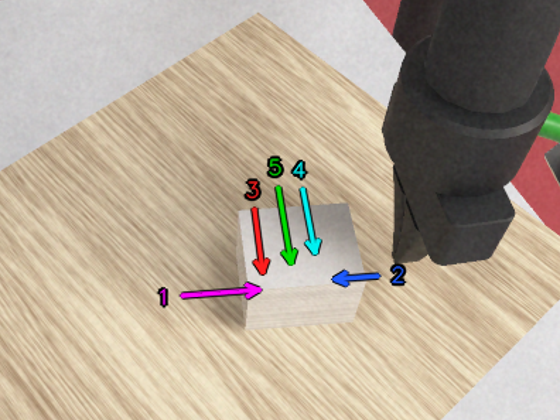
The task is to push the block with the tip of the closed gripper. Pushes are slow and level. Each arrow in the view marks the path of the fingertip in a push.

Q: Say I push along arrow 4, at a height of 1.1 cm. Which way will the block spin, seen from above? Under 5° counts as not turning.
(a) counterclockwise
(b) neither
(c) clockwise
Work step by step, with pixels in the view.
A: The push goes from [302, 189] to [315, 252].
In the view, it goes mostly down.
The center of mass is at [296, 267]. Projected to the push's height, it's at [294, 279].
The push's line passes right of the center of mass.
Pushing down, right of the center of mass, turns it clockwise.
Answer: c
